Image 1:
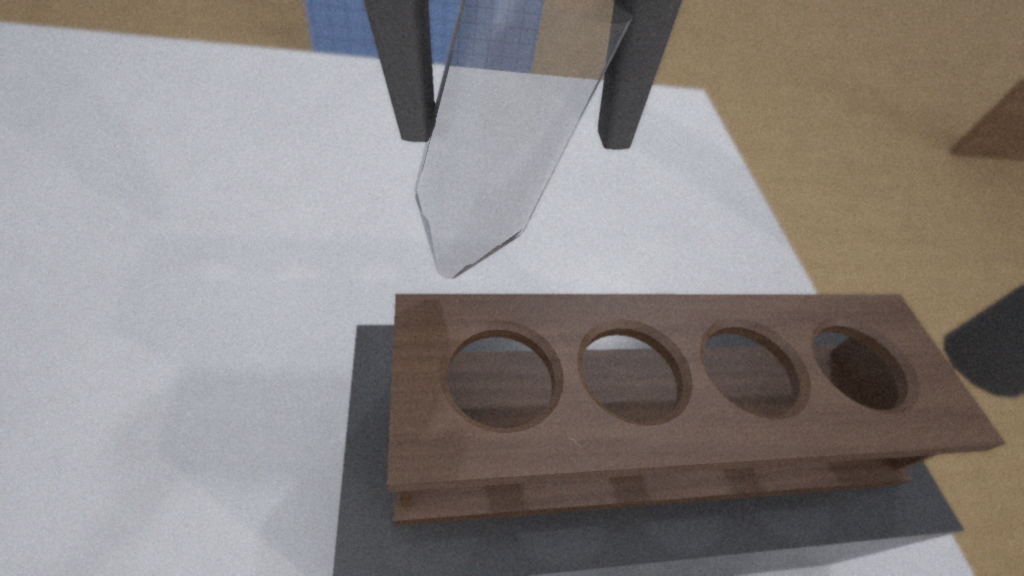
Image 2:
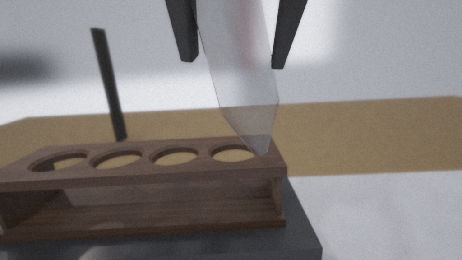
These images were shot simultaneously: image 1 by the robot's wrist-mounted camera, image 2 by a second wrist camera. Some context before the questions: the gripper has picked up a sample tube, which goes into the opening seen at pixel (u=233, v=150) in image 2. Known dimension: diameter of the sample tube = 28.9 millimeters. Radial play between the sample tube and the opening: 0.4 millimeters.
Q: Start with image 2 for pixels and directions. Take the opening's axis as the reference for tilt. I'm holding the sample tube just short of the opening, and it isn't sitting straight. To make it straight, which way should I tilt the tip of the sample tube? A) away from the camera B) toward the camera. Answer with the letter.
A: B
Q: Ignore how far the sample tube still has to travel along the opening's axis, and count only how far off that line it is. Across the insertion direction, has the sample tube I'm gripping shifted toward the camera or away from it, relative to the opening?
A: It has shifted toward the camera.
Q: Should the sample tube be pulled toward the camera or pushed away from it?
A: pushed
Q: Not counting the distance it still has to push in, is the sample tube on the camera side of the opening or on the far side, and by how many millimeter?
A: On the camera side, 27 mm.
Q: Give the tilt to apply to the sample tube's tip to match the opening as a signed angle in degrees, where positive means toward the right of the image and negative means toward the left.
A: -11°
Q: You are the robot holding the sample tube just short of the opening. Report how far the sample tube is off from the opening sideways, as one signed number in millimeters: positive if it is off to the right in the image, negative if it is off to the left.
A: +16 mm
